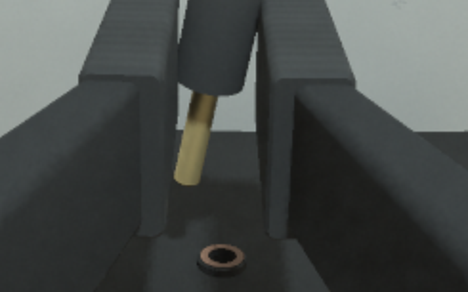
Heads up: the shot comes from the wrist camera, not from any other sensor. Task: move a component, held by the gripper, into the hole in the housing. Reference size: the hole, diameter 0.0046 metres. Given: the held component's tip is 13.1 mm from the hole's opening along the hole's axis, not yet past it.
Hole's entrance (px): (222, 255)
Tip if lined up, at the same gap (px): (225, 185)
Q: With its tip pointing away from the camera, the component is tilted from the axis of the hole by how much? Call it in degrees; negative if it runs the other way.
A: 3
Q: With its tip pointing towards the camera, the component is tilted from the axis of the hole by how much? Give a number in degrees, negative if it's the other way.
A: -3
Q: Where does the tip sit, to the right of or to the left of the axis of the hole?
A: Left
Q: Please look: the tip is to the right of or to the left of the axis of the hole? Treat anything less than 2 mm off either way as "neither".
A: Left
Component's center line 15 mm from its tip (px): (204, 97)
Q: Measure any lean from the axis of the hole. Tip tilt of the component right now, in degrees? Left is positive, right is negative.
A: +9°
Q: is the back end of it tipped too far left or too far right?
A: right
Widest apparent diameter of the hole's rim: 29 px
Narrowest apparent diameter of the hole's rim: 15 px
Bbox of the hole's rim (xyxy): [208, 248, 236, 263]
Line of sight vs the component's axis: 59°
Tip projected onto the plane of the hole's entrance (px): (184, 252)
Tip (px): (186, 181)
